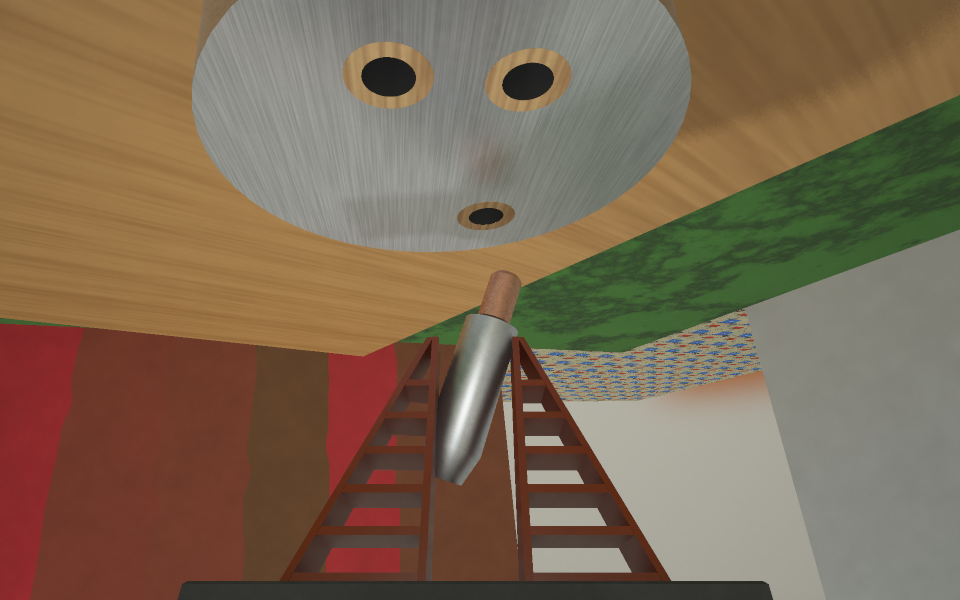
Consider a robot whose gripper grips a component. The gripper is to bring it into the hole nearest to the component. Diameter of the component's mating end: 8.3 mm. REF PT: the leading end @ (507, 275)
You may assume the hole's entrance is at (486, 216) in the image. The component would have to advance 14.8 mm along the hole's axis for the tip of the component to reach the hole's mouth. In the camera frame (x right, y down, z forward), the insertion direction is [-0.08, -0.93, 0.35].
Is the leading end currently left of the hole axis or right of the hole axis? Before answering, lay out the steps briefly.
Leading end at (507, 275), hole at (486, 216)
Gap along the axis ≈ 14.8 mm
Pushed straight in, it lands at (501, 224)
Its miss has a component of 14.9 px right
Scale that way ≈ 3.8 px/mm
Offset = 14.9 / 3.8 = 3.9 mm
Final answer: right
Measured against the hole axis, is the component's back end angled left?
yes
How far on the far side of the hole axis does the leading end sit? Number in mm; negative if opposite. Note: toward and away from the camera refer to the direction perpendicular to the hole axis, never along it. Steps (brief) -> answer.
Leading end at (507, 275), hole at (486, 216)
Gap along the axis ≈ 14.8 mm
Pushed straight in, it lands at (501, 224)
Its miss has a component of 9.6 px away from the camera
Scale that way ≈ 1.79 px/mm
Offset = 9.6 / 1.79 = 5.4 mm
Final answer: 5.4
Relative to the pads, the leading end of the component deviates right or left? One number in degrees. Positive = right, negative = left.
18
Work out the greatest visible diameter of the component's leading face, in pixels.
22
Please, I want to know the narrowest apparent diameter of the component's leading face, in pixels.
8
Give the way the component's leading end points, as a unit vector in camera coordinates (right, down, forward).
[0.30, -0.90, 0.32]
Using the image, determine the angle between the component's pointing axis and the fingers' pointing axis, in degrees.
24
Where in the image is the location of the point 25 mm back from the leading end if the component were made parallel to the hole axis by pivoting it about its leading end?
(518, 370)
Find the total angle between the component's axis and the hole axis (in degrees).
22
